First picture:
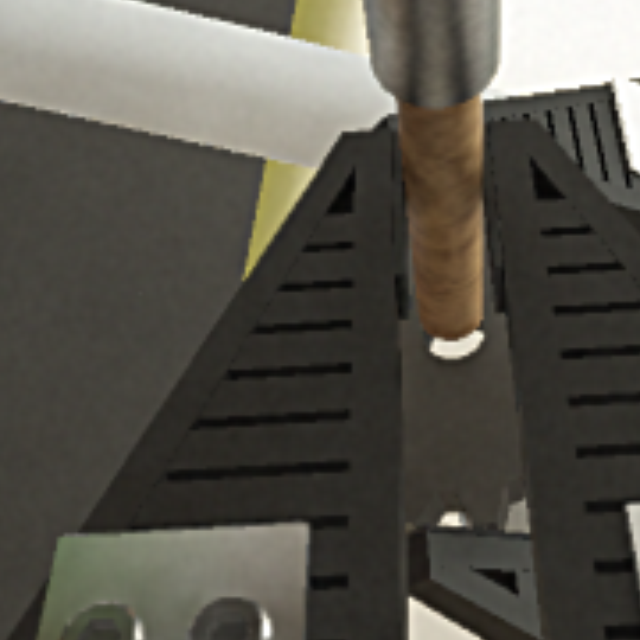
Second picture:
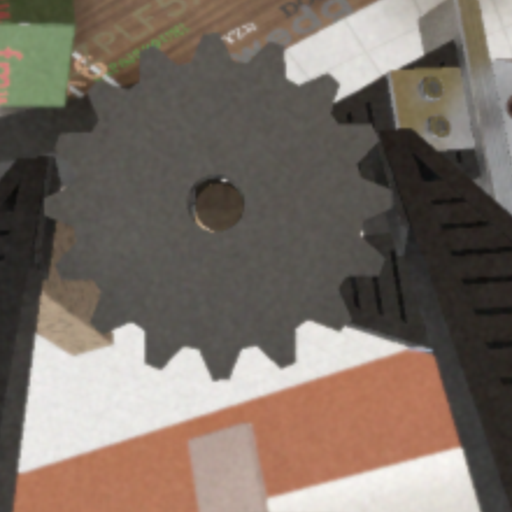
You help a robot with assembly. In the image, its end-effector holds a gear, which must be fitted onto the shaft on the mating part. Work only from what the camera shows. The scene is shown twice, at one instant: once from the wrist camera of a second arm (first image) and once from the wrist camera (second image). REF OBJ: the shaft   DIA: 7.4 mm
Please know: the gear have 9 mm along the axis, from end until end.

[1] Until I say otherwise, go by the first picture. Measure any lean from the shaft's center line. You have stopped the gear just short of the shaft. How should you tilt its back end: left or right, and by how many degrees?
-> Left, 5°

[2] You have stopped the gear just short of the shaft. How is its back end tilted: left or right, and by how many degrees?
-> Right, 5°

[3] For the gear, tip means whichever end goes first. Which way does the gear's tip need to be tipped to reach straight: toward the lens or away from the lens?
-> Away from the lens, by 2°.

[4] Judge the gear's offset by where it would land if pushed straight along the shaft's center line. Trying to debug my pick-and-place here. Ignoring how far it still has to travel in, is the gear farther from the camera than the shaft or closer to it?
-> Farther
